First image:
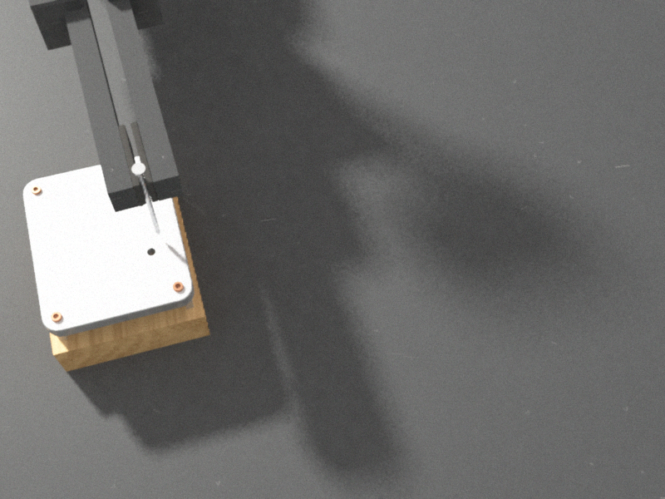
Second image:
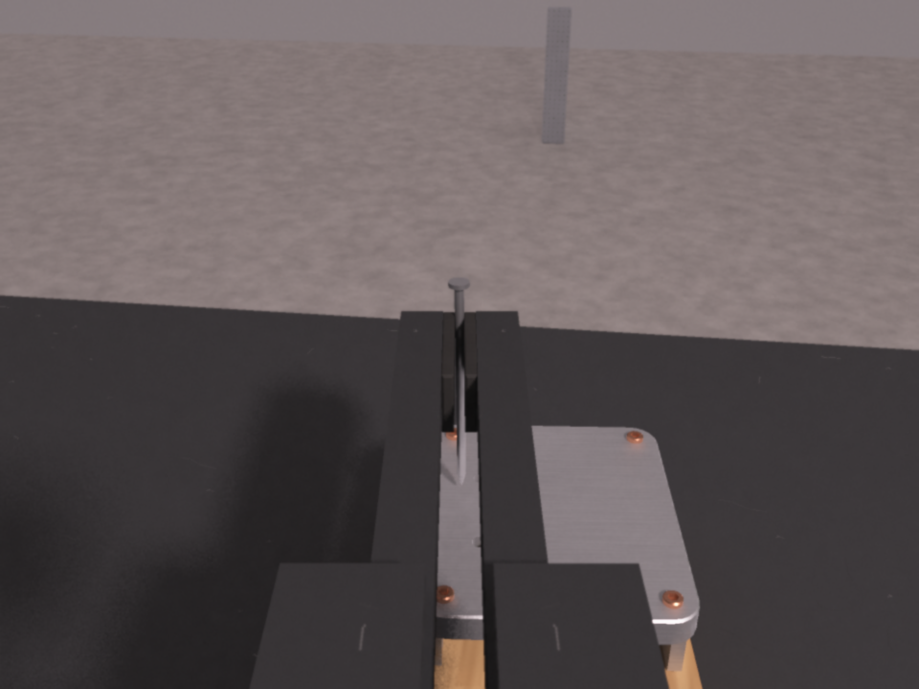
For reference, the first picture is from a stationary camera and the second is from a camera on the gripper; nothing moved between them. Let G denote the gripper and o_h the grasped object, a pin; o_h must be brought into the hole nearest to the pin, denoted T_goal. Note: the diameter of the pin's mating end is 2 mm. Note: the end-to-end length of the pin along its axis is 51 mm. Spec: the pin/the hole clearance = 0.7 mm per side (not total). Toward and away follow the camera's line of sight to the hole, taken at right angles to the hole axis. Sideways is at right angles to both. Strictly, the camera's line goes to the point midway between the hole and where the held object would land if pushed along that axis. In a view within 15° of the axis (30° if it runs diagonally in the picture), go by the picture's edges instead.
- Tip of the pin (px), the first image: [159, 235]
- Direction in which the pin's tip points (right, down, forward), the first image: [-0.04, 0.42, 0.91]
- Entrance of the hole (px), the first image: [151, 251]
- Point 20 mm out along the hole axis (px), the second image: [481, 407]
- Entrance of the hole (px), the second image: [480, 478]
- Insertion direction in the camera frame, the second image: [0.00, 0.87, 0.49]
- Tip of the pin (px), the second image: [461, 484]
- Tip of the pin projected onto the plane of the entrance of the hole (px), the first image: [160, 237]
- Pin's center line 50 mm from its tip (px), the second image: [459, 286]
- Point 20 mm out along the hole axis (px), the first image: [142, 227]
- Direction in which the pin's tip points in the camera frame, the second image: [0.01, 0.89, 0.46]
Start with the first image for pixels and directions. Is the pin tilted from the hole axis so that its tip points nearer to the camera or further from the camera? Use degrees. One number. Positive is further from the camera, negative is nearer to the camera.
2
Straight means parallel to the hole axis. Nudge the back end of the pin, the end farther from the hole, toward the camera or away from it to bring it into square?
Away from it
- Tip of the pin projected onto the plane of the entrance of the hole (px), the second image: [461, 491]
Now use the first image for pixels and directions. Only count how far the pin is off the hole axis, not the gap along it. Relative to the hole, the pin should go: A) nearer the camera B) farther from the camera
A
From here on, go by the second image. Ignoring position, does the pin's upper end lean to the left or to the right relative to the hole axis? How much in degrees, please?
Left, 1°
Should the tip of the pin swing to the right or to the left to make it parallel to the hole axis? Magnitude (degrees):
Left, 1°
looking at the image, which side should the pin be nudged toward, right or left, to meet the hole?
right
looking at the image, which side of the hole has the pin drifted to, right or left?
left
